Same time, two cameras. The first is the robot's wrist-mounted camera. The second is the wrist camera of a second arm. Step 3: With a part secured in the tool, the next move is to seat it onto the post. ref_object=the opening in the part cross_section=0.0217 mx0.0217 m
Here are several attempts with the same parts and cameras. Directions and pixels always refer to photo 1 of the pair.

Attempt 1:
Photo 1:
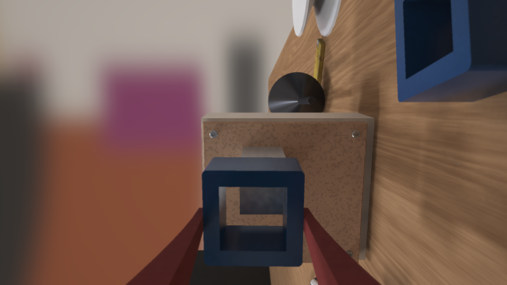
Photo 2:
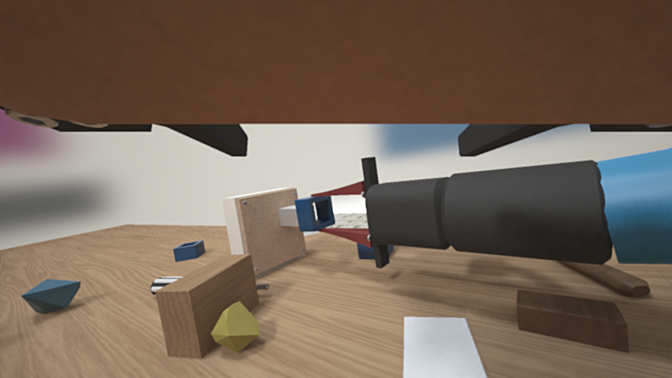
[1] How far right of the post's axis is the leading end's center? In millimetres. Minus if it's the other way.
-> -4.0
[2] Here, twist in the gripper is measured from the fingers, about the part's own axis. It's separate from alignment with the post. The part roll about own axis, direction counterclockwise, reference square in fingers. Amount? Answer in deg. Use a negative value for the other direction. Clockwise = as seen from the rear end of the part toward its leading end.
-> 0.0
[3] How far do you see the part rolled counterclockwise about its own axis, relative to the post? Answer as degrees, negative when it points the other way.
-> 0.0
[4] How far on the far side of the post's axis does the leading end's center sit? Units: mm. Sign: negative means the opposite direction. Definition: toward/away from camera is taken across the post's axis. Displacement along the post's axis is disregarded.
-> +1.9
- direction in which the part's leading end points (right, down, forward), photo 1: [0.02, -0.17, 0.99]

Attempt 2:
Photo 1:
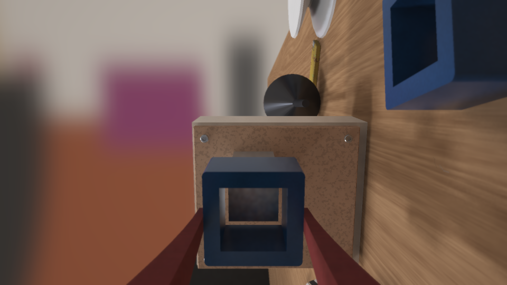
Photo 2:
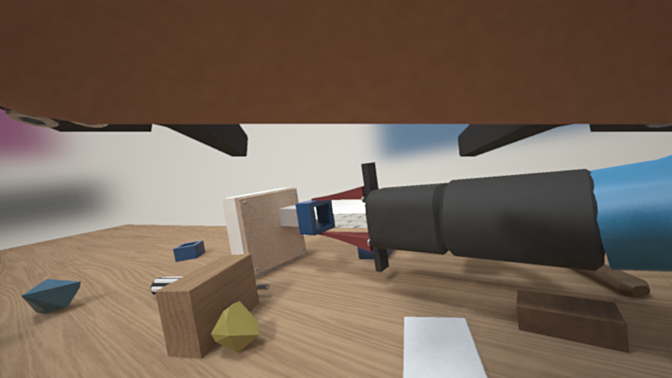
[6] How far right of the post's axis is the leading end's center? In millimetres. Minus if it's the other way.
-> 0.0
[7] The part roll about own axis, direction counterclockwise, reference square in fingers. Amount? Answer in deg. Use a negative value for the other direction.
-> 0.0
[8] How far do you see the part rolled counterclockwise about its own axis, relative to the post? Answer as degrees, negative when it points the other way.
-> 0.0
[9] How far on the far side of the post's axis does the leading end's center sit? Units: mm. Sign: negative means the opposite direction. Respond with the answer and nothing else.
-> 0.0
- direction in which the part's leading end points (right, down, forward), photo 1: [0.00, -0.19, 0.98]

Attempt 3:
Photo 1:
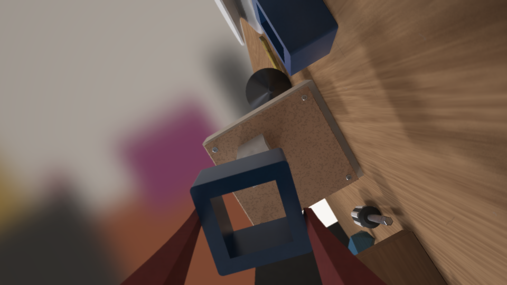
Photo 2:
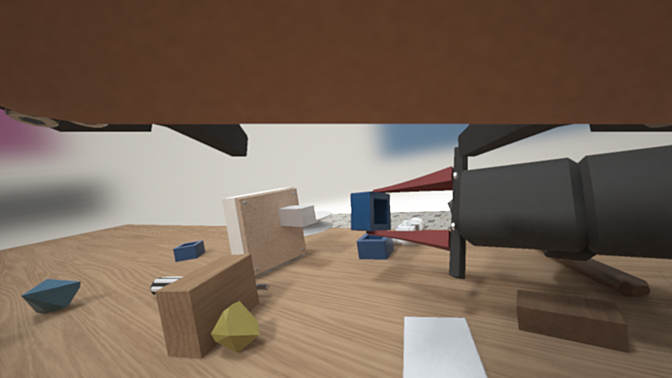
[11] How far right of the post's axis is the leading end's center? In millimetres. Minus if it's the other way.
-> -5.0
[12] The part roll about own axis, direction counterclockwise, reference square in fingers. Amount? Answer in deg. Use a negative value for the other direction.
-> +16.6
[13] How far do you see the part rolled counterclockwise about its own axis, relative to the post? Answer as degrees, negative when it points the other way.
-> -13.7
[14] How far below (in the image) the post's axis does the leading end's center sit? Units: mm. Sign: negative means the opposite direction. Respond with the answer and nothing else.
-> -3.8
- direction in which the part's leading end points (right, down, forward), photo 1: [0.00, -0.19, 0.98]

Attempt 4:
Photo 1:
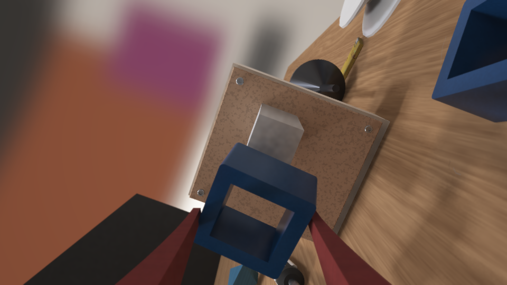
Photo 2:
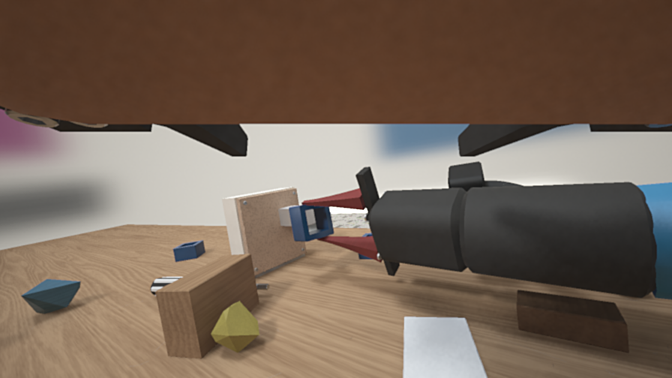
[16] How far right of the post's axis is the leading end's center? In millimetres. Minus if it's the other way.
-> -4.1
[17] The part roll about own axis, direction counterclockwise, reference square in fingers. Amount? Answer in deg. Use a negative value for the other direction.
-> -21.6
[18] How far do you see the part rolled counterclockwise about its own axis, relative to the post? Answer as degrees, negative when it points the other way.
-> -2.3
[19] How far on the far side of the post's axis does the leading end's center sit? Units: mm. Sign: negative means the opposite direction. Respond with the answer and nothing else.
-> +16.5
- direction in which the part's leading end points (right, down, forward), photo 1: [0.19, -0.33, 0.92]

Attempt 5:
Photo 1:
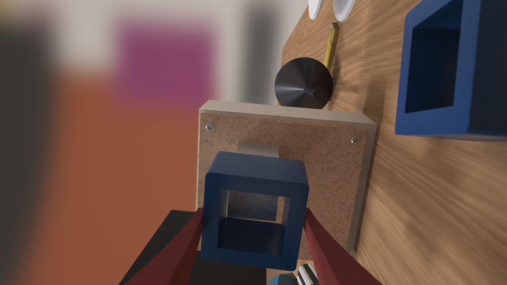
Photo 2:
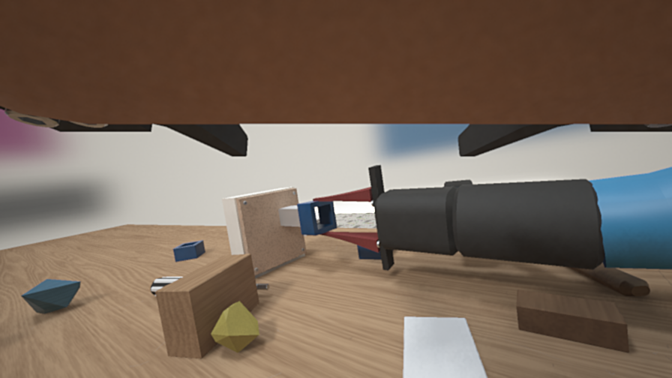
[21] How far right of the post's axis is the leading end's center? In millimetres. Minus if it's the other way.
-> +1.1
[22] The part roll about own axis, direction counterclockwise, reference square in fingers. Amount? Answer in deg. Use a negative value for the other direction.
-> -5.7
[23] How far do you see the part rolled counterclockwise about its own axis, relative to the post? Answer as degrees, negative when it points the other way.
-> -1.3
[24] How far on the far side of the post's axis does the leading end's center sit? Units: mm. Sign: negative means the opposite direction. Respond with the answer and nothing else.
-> -1.5
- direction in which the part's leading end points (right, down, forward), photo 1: [0.07, -0.30, 0.95]

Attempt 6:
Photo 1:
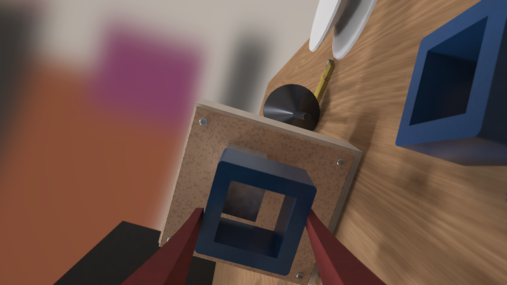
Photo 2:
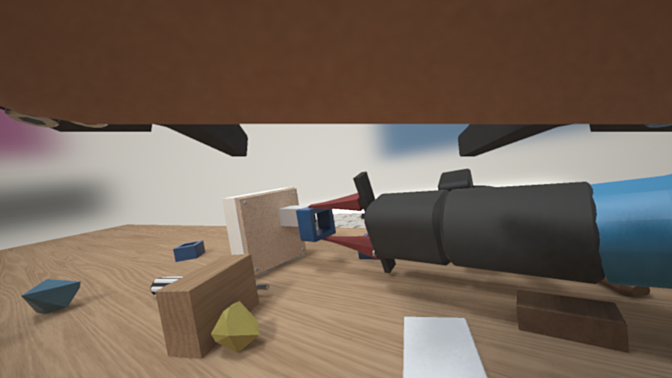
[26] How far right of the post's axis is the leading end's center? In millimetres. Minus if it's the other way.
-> +6.2
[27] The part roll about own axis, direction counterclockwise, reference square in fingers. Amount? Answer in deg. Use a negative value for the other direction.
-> -16.0
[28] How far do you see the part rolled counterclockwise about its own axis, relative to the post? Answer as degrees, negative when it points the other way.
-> +0.7
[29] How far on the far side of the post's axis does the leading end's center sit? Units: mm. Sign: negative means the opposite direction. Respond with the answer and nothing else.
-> +1.7
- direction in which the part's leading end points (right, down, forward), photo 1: [0.00, -0.19, 0.98]
